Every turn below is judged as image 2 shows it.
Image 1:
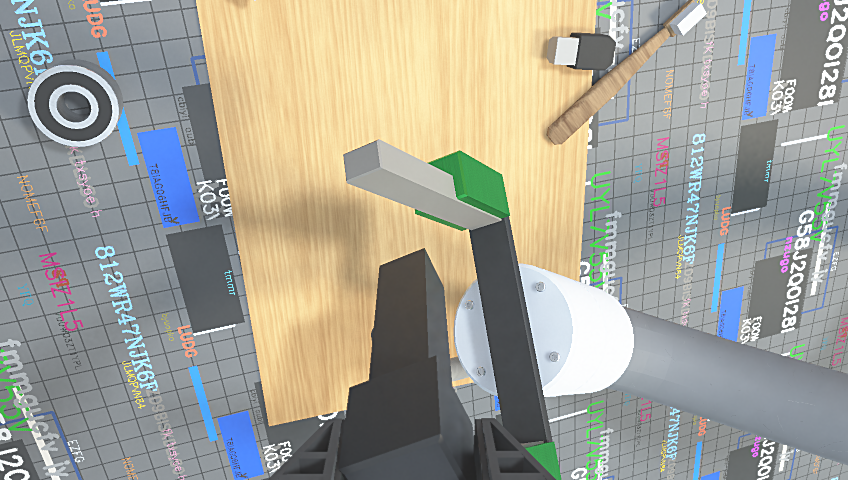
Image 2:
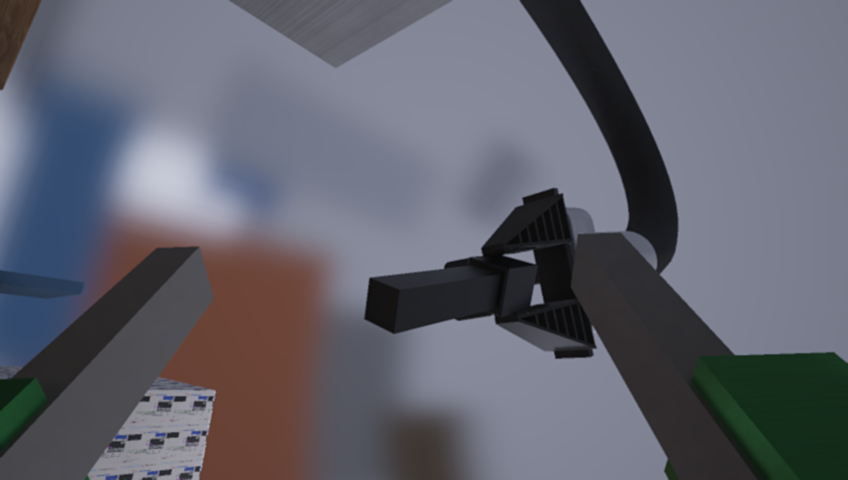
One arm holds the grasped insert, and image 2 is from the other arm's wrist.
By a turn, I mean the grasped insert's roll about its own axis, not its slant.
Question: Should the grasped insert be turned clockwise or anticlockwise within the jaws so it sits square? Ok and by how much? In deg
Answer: 24° anticlockwise
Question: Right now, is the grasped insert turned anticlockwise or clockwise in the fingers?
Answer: clockwise
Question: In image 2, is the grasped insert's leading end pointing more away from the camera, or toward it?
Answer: toward
